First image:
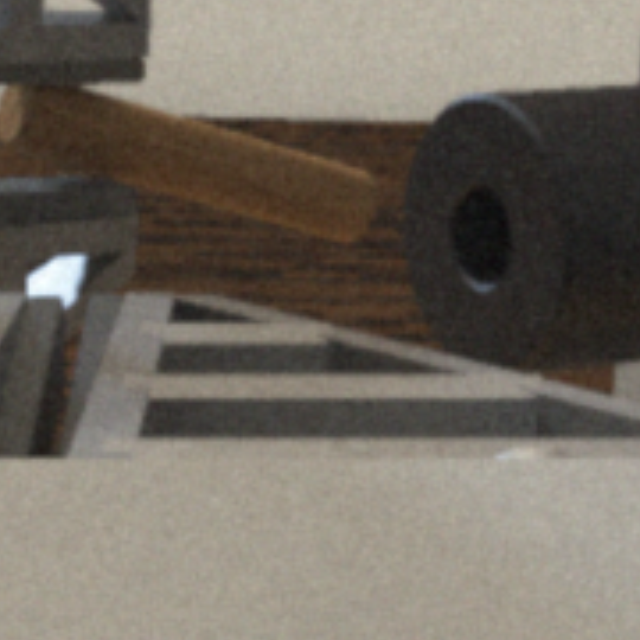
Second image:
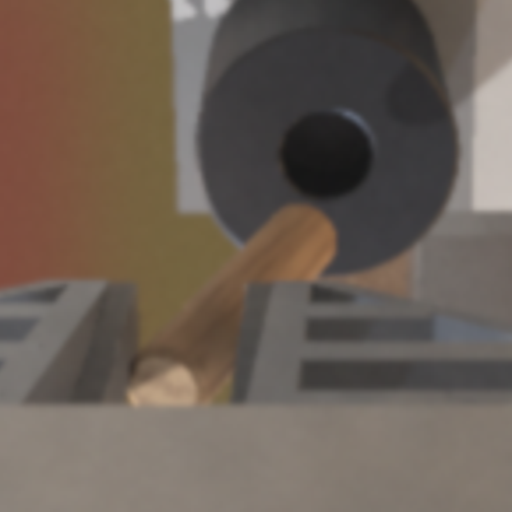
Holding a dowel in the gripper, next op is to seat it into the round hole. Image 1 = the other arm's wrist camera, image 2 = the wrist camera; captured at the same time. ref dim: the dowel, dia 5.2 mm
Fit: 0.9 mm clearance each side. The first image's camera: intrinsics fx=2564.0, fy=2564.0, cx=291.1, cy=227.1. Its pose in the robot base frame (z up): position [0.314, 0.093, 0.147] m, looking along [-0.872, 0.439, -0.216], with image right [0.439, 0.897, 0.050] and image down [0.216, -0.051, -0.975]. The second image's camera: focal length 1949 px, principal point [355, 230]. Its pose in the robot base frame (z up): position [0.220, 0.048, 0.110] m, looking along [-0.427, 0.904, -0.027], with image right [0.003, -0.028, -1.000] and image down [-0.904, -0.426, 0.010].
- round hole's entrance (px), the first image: [479, 236]
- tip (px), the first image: [357, 208]
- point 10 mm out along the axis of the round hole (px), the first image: [361, 247]
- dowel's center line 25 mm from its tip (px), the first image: [57, 121]
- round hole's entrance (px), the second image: [327, 156]
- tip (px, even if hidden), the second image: [303, 236]
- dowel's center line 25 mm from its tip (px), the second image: [183, 367]
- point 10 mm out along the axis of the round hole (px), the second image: [329, 198]
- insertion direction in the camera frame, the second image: [-0.03, -0.34, 0.94]
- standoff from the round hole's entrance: 8 mm
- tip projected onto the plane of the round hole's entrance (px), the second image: [303, 199]
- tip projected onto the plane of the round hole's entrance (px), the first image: [453, 200]
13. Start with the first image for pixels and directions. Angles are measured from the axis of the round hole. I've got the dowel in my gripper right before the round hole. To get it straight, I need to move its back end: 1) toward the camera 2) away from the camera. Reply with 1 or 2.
2
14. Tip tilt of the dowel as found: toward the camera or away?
As found, the tip is tilted 5° away from the camera.
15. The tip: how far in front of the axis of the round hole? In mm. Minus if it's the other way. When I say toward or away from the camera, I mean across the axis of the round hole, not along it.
-3
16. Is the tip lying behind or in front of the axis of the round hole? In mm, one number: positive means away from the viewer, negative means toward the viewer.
+3
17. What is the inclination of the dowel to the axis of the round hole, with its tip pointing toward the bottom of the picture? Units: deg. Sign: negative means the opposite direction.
+17
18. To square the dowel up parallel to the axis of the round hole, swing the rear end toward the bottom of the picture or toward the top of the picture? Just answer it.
down
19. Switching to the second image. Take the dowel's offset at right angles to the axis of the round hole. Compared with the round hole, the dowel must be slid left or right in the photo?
Right
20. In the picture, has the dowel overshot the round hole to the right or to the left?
It has overshot to the left.
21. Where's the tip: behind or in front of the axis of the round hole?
behind
